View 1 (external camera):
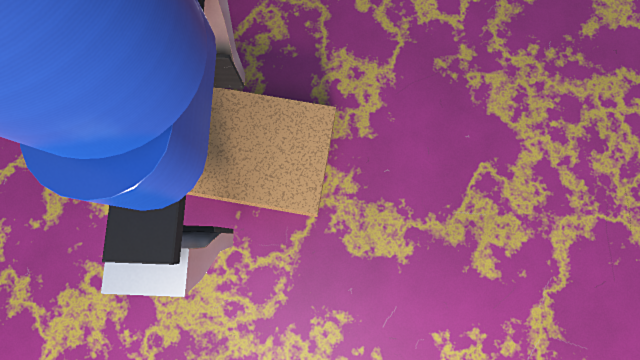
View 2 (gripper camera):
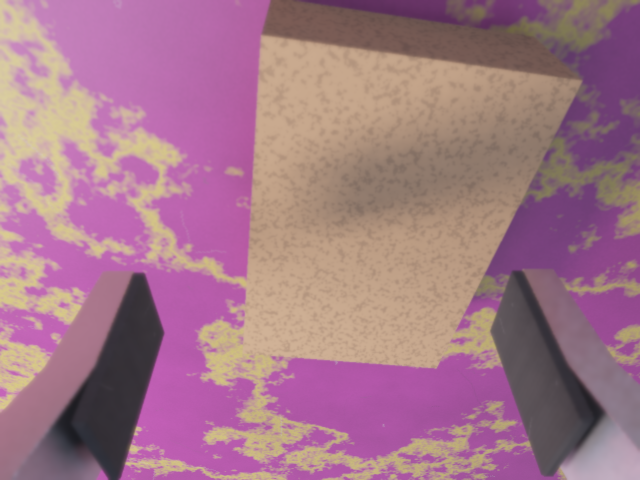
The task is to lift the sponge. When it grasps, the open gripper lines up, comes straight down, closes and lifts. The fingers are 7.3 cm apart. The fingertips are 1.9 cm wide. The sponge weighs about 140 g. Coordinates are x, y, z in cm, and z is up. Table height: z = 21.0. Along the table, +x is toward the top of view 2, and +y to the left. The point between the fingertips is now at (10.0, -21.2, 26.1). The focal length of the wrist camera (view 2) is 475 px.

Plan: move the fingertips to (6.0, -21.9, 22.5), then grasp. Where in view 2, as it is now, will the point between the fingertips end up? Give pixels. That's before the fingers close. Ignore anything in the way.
(347, 302)

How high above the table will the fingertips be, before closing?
1.5 cm

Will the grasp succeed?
Yes

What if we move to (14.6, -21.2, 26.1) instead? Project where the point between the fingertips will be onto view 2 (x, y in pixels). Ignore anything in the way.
(331, 93)

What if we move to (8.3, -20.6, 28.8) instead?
(300, 464)

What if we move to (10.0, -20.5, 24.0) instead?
(298, 239)

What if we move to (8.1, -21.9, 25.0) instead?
(353, 318)

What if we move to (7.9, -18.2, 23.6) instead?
(218, 286)

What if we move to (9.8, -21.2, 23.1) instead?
(325, 223)
